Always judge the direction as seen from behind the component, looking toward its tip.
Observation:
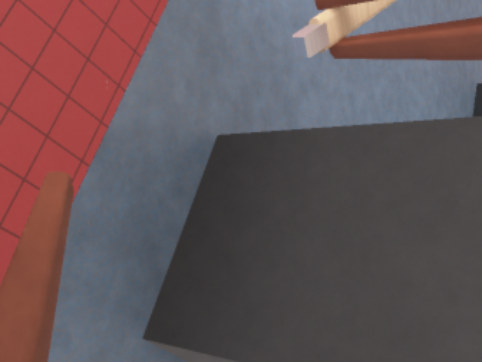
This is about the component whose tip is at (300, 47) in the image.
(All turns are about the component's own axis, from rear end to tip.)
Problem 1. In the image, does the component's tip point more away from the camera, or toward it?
Toward
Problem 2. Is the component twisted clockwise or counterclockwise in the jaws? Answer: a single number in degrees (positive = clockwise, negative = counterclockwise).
-7.6
